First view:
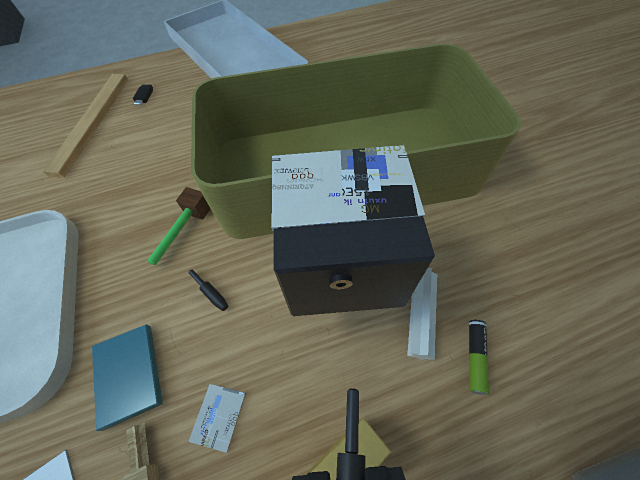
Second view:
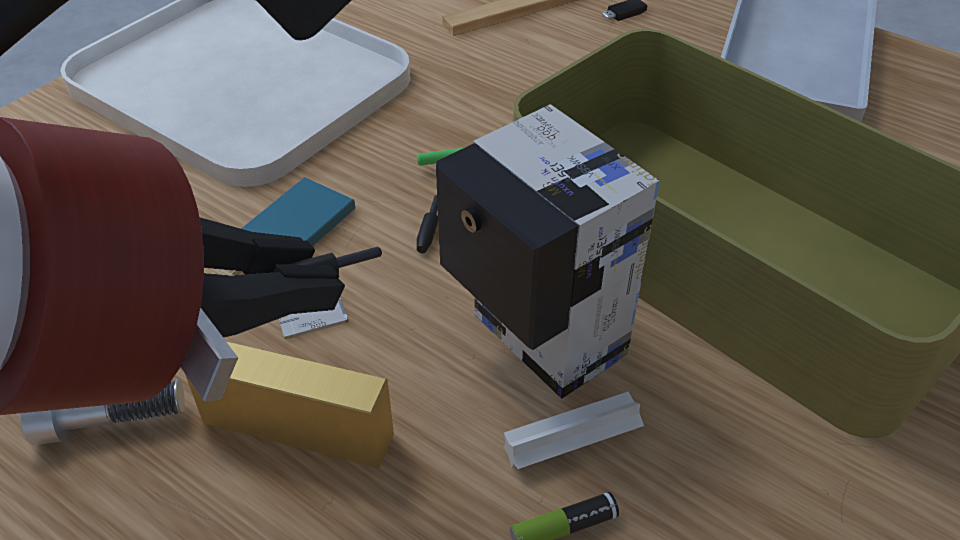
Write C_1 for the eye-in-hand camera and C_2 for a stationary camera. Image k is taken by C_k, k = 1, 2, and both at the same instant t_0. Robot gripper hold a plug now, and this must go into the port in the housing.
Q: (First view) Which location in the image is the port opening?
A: (341, 284)
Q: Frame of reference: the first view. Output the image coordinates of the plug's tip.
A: (353, 389)
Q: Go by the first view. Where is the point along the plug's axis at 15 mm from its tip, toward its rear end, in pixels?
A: (351, 442)
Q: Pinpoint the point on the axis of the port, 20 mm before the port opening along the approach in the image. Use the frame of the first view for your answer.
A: (346, 332)
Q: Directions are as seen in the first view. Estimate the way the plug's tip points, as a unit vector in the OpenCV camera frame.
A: [0.09, -0.80, 0.60]
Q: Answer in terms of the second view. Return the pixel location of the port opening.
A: (468, 221)
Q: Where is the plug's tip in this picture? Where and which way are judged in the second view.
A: (380, 251)
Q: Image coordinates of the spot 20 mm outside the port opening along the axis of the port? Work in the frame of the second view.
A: (427, 242)
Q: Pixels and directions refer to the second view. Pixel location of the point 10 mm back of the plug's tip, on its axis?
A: (355, 258)
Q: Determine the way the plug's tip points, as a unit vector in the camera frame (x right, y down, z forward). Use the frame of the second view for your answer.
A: [0.87, -0.26, 0.41]
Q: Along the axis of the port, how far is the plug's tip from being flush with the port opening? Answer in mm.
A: 40.6 mm
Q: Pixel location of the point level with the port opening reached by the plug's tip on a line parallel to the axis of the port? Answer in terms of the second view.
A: (467, 206)
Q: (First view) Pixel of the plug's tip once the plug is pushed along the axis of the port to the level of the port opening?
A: (340, 277)
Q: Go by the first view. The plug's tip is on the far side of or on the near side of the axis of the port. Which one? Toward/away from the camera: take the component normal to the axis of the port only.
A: near side
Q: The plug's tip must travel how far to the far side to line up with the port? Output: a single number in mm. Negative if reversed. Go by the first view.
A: 7.4
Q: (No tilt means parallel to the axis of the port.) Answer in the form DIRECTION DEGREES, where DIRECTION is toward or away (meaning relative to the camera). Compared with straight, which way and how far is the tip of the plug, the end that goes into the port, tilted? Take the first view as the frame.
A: away 7
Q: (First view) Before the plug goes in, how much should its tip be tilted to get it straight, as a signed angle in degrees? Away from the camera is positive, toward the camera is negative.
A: -7°
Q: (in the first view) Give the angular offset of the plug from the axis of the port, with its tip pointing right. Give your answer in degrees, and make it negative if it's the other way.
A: 9
